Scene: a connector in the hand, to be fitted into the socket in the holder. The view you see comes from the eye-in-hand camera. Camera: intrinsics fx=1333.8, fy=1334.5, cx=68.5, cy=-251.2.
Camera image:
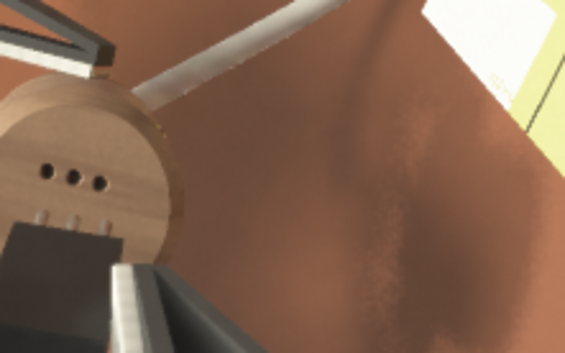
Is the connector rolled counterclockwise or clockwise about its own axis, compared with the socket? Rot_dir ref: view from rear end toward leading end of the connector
counterclockwise

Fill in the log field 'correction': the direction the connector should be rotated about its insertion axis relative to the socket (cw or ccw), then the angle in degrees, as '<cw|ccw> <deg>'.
cw 5.2

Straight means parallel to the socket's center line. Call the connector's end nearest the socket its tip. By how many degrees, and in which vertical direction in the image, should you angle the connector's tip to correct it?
8.0° down

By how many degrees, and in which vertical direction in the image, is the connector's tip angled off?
8.0° up

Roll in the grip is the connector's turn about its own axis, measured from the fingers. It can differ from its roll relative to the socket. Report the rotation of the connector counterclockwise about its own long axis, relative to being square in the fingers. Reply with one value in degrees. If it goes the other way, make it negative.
-6.8

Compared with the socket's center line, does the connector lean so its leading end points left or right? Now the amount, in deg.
right, 5.5°

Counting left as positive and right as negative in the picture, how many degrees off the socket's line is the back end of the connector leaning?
5.5°
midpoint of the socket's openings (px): [74, 177]
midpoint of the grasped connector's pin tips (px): [74, 220]
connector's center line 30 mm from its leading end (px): [43, 336]
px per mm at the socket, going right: 7.7

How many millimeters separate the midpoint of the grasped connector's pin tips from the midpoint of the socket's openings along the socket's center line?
Can't tell exactly from nearly end-on: about 18 to 37 mm. A look from the side would settle it.
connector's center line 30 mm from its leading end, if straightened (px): [75, 288]
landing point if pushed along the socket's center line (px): [73, 178]
